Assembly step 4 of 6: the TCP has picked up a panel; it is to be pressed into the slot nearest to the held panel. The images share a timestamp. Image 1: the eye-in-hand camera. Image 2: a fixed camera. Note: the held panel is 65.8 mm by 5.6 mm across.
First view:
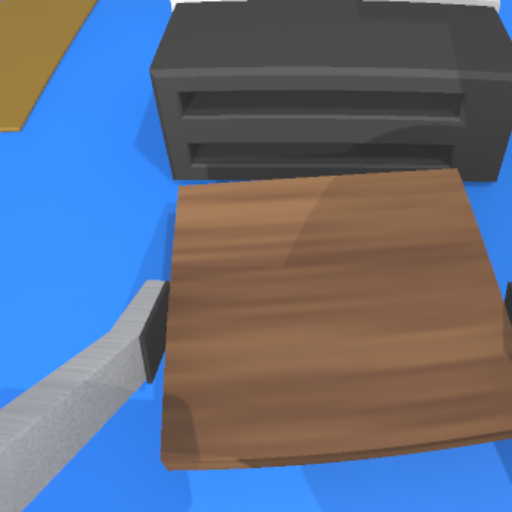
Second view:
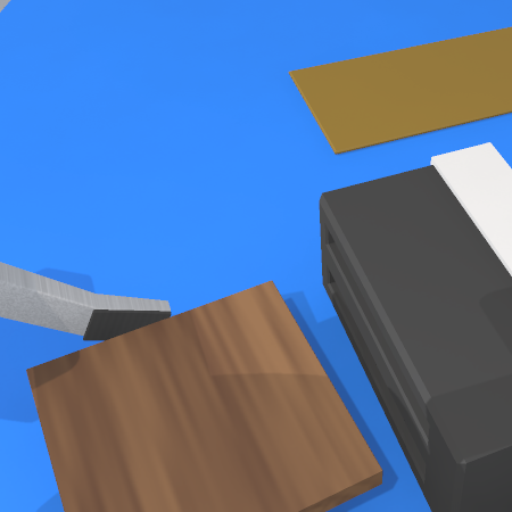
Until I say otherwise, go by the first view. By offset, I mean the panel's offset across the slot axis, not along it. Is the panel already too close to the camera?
Yes
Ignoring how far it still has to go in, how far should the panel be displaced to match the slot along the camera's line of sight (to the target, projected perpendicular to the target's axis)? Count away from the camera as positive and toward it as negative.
+2.7 mm
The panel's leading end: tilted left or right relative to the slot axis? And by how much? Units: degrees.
left, 5°
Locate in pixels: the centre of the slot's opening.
(320, 155)
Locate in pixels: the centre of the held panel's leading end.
(320, 184)
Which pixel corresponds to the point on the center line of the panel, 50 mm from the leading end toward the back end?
(346, 379)
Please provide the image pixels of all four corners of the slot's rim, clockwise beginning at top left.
(188, 144), (453, 146), (449, 167), (192, 165)
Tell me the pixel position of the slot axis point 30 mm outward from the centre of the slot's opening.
(320, 248)
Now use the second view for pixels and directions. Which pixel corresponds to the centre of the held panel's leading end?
(322, 372)
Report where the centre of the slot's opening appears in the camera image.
(370, 363)
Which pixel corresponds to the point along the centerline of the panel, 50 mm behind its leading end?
(124, 455)
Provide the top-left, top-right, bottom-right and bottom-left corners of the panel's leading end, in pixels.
(272, 280), (383, 470), (382, 483), (273, 293)
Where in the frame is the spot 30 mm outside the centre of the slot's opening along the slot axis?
(258, 400)
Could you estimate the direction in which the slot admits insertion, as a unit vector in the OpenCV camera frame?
[0.91, -0.23, 0.34]
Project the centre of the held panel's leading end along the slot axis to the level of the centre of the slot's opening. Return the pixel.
(370, 356)
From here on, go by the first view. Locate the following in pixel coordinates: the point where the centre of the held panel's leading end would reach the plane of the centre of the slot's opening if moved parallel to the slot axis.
(320, 147)
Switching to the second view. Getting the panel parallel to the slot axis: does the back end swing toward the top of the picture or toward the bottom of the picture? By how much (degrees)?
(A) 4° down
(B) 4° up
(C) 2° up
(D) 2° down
B
